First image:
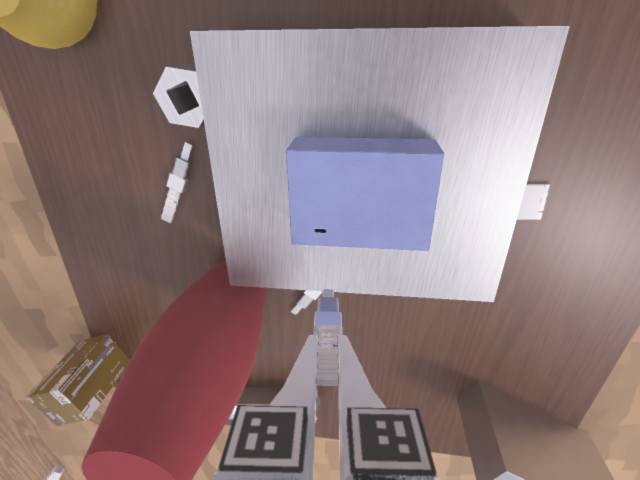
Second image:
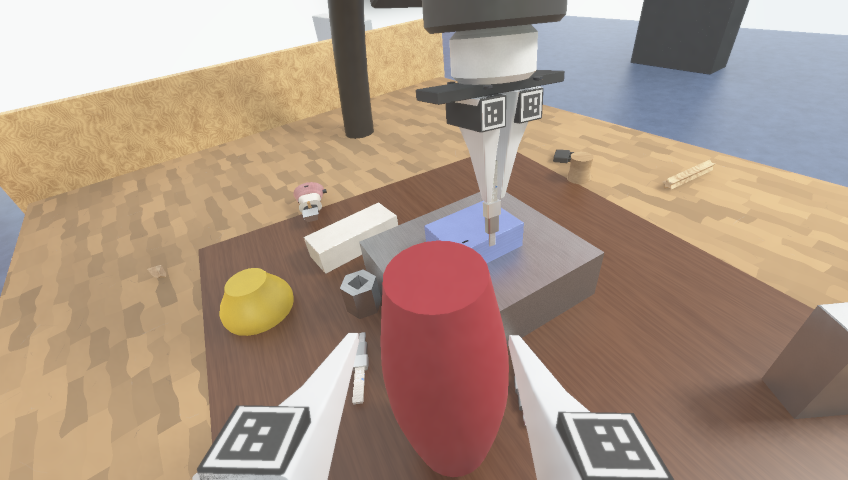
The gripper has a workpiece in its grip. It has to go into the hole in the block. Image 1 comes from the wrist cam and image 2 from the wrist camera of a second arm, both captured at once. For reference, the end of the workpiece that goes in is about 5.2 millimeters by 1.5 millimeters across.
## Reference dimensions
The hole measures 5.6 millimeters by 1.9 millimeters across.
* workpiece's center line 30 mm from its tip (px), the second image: (491, 205)
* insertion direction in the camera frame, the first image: [0.12, -0.48, 0.87]
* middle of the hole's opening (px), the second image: (465, 241)
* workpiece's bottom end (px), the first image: (328, 290)
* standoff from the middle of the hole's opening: 11 mm
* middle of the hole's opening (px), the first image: (320, 230)
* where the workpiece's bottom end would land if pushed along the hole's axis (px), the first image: (330, 277)
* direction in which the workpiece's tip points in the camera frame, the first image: [0.03, -0.36, 0.93]
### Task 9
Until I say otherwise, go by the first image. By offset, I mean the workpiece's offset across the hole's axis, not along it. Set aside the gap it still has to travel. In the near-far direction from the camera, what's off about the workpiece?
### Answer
It's too far from the camera.
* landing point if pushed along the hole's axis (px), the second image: (491, 257)
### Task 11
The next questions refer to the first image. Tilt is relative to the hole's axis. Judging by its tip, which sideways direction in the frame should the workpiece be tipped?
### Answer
Right
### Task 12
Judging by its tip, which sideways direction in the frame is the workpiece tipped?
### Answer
Left
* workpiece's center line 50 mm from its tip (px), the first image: (327, 361)
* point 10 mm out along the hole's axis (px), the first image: (317, 241)
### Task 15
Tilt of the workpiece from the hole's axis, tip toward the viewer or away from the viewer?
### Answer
away
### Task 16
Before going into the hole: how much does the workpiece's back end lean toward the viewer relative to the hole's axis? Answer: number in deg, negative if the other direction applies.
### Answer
+9
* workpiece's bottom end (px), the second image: (492, 245)
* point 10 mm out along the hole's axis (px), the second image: (464, 231)
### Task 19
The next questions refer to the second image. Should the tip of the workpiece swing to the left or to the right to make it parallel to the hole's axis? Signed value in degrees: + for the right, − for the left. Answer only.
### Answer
0
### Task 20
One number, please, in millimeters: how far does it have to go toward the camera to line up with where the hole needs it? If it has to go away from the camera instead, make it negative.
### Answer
-18 mm
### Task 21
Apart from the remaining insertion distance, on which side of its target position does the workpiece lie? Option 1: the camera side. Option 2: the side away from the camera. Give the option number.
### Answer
1
